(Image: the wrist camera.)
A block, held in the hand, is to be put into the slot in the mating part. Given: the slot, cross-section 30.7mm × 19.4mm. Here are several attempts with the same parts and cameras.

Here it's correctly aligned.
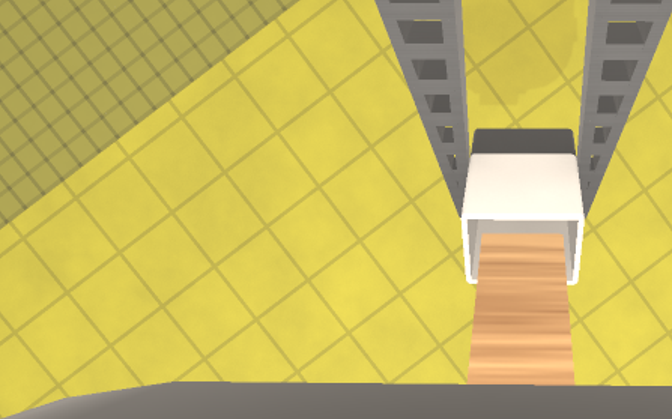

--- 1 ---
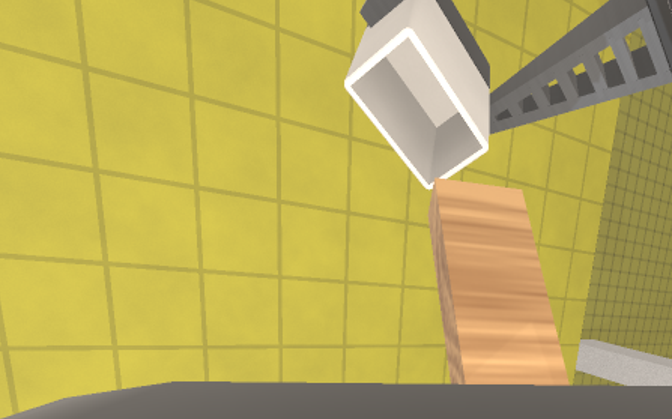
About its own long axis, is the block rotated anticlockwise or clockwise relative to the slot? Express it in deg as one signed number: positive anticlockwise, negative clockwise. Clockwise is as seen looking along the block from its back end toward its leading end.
42
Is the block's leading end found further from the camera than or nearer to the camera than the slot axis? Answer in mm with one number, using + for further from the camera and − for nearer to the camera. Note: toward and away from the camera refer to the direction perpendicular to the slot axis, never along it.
9
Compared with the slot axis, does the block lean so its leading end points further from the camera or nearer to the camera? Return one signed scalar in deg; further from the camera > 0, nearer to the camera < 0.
-10

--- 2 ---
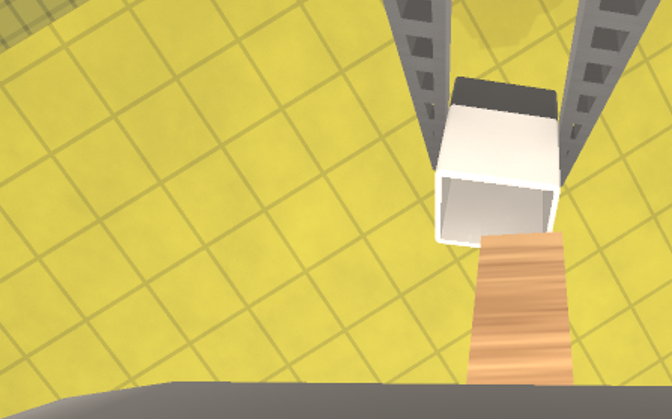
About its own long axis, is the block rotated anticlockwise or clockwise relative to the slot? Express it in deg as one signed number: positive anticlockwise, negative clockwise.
11
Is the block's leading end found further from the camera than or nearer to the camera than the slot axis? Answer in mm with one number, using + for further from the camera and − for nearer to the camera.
7
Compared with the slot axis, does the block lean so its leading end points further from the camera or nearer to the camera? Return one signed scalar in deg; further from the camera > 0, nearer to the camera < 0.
5

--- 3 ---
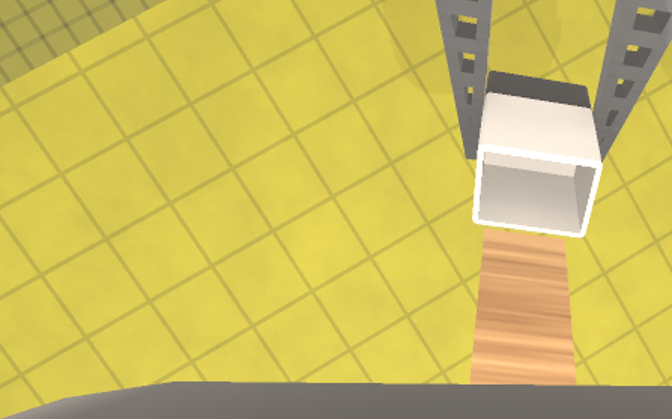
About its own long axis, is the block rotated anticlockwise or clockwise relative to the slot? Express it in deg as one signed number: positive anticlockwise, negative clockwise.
0
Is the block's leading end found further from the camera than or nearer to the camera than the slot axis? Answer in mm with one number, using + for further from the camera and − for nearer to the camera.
12
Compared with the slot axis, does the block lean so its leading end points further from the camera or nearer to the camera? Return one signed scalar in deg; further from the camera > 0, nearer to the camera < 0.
0

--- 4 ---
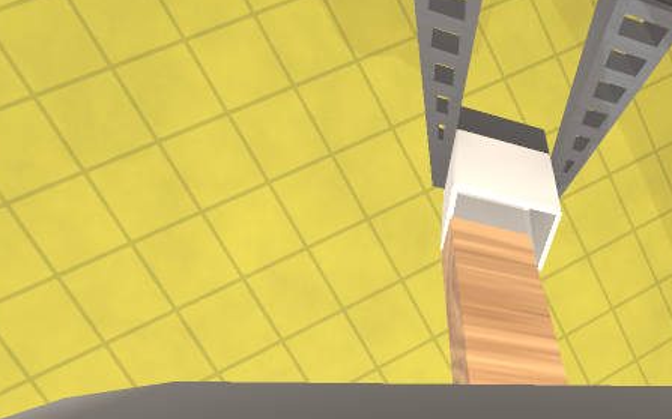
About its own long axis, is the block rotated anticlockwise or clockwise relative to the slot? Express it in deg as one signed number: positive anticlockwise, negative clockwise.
-3
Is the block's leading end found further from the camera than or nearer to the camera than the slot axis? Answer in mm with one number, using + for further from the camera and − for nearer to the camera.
-7
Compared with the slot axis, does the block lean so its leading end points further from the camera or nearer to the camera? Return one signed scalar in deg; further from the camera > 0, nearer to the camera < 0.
-1

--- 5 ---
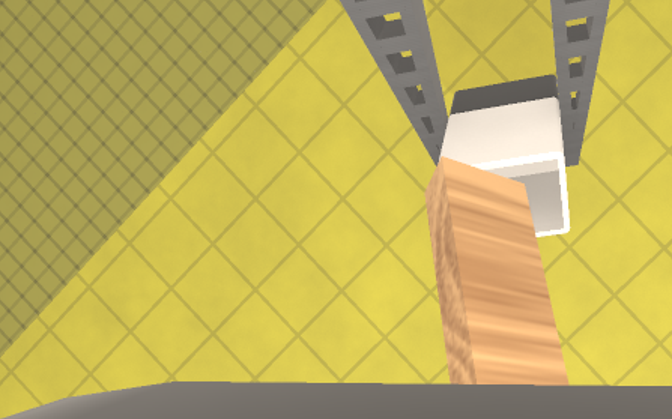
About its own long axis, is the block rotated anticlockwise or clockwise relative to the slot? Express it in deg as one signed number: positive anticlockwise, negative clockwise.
-37
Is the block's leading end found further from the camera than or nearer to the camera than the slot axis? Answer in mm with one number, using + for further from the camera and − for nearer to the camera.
-7
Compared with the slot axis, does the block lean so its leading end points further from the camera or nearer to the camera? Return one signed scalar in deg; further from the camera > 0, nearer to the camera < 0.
-17

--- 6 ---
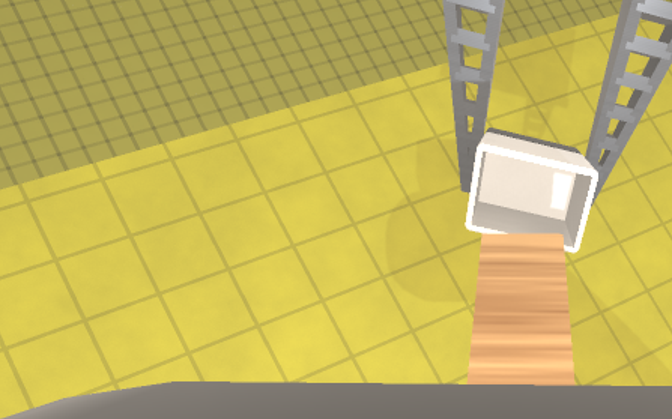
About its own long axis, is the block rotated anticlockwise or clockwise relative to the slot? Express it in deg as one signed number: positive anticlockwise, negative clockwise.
12
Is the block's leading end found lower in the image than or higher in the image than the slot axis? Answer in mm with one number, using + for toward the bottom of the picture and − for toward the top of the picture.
13
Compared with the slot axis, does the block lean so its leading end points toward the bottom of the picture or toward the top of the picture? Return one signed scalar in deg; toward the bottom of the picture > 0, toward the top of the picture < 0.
-17

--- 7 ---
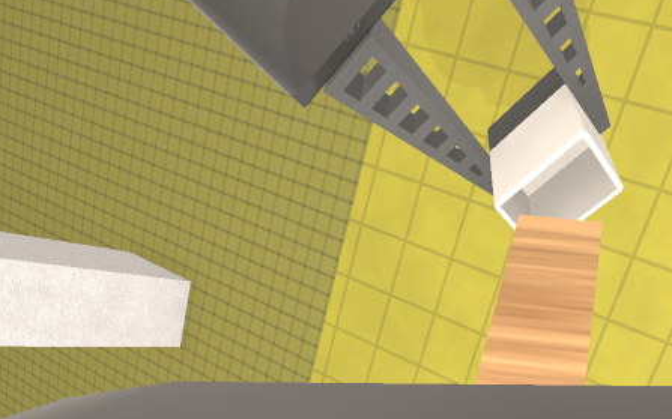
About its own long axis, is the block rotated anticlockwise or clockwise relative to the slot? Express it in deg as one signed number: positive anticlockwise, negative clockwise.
-39
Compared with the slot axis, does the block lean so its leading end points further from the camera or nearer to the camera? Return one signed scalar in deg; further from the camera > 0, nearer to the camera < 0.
-1
